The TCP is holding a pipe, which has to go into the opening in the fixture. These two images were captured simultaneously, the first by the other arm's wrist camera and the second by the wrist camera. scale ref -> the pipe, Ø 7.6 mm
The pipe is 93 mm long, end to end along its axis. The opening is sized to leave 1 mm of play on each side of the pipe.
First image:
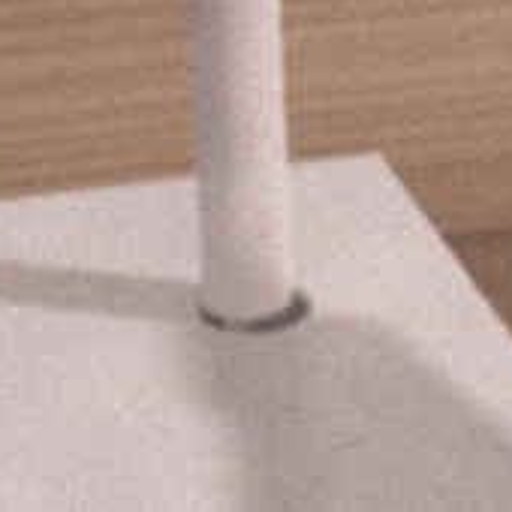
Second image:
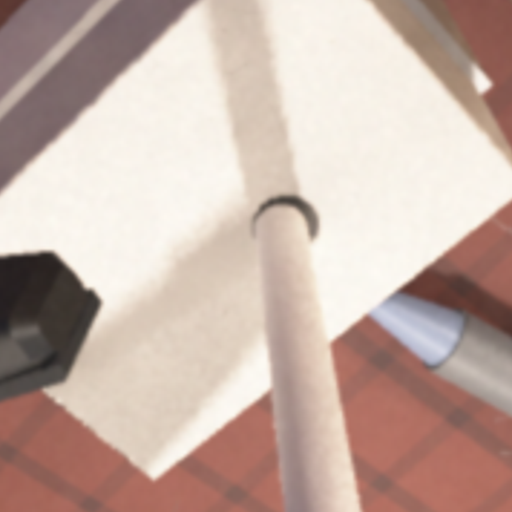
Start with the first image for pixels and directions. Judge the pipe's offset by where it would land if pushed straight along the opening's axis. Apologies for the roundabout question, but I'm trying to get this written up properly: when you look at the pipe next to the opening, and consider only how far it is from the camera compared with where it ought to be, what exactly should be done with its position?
Move it farther from the camera
